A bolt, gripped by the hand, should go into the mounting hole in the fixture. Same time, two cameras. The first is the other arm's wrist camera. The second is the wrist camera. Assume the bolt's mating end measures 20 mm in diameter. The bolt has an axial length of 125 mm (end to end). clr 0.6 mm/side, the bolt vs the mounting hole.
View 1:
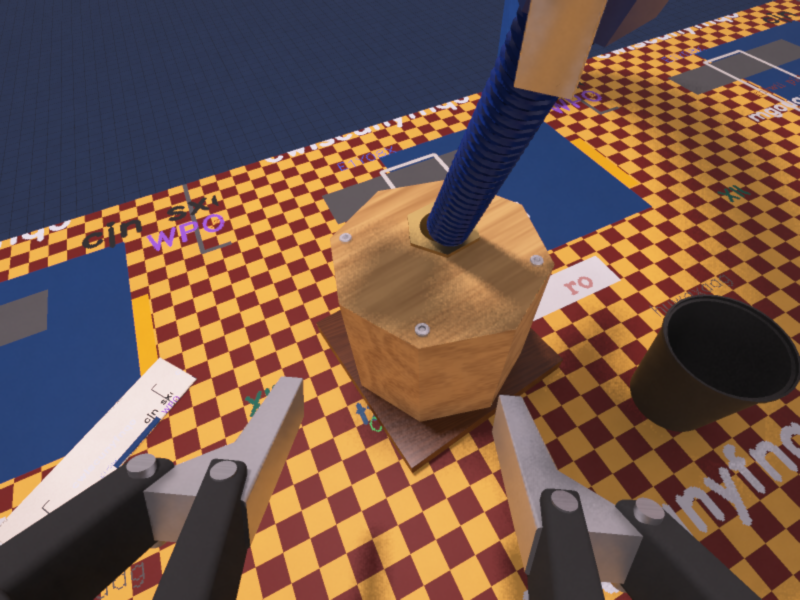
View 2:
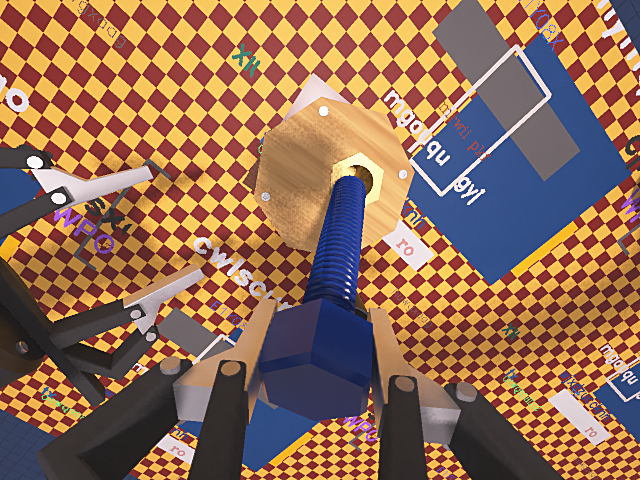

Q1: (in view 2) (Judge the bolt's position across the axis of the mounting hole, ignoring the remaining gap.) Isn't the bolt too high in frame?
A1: No

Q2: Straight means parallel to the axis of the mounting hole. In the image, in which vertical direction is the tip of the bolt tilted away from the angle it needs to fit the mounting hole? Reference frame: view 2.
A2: Up

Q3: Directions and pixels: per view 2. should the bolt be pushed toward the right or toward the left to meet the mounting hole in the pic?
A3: toward the right

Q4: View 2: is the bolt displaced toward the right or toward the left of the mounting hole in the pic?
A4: toward the left

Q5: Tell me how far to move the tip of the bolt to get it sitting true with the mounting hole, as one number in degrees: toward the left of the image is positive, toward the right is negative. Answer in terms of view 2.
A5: 11°
